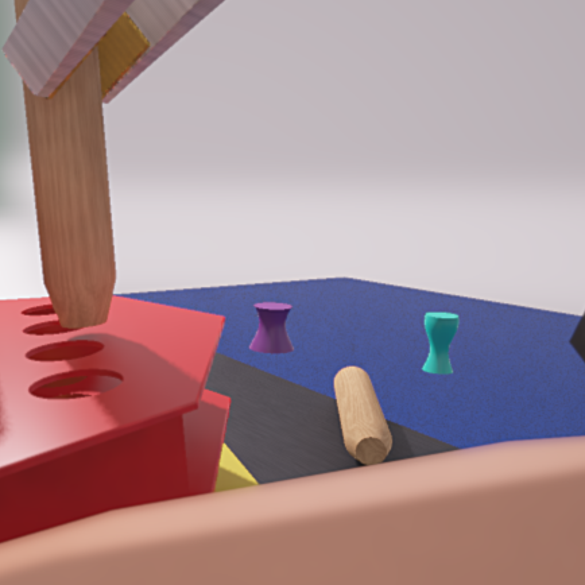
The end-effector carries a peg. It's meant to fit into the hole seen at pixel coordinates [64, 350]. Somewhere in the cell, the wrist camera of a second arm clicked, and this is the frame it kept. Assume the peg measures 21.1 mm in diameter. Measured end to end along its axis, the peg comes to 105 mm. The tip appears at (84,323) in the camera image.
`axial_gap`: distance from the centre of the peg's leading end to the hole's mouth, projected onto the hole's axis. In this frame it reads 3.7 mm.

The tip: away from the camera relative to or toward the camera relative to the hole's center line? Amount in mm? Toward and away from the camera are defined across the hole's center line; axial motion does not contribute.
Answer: Away, 14.6 mm
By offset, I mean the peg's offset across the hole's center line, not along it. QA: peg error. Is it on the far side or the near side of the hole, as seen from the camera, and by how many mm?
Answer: Far side, 14.6 mm
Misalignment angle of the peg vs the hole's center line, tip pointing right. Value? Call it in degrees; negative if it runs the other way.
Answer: -1
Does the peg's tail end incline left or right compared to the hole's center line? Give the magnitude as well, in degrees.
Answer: Right, 1 degree
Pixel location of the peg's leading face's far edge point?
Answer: (83,318)
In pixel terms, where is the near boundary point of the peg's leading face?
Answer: (85,327)
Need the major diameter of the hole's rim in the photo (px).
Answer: 80 px
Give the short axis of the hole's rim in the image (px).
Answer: 19 px
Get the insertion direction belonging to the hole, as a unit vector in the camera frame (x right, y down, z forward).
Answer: [0.09, 0.98, 0.19]
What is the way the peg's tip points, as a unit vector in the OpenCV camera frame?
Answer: [0.07, 0.98, 0.17]
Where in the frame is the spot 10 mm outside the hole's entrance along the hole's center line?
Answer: (60,313)
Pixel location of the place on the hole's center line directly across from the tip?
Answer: (63,337)
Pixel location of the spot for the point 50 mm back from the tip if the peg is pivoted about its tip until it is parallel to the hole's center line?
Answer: (64,146)
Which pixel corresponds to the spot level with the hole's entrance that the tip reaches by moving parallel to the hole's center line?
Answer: (85,335)
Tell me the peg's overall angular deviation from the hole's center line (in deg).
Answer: 1 degree
